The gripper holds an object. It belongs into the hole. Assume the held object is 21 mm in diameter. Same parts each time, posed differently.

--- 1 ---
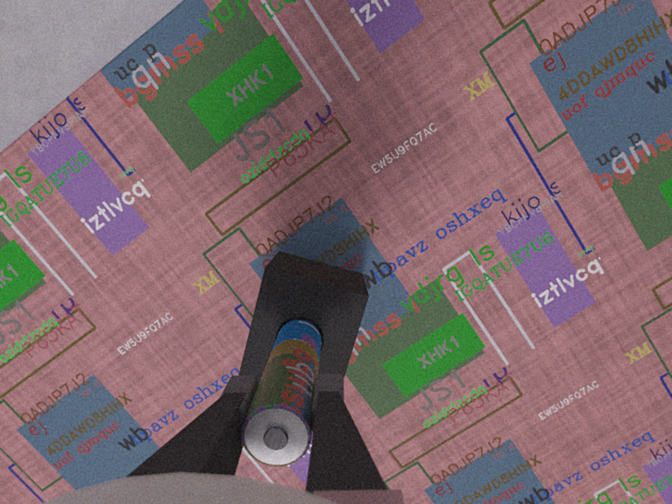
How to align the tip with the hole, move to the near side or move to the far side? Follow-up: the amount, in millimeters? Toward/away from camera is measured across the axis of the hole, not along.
0.0 mm

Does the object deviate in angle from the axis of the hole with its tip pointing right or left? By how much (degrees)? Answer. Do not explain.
0°
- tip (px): (299, 340)
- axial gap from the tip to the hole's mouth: 1.1 mm

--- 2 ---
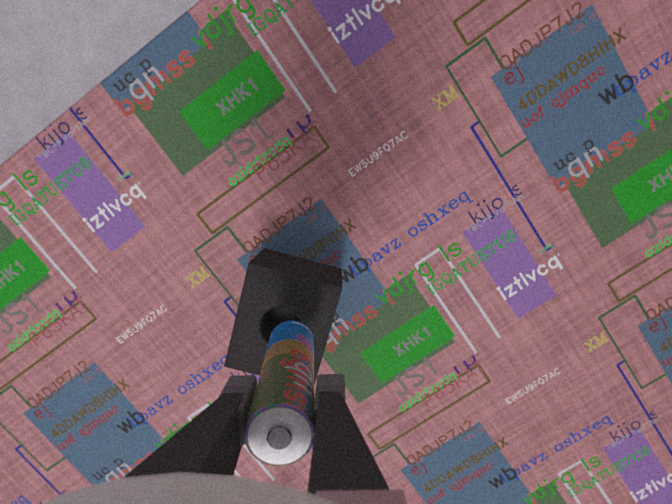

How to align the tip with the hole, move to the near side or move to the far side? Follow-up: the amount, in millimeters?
far side, 4.2 mm

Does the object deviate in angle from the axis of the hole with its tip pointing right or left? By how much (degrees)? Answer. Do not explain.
left, 3°
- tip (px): (291, 341)
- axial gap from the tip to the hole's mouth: 21.0 mm

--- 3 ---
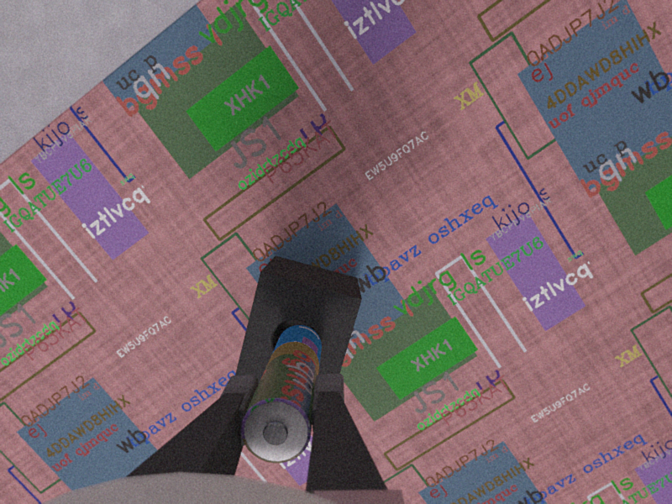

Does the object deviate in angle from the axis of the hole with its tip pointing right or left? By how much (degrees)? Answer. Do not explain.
right, 1°
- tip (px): (299, 345)
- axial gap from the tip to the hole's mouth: 5.2 mm
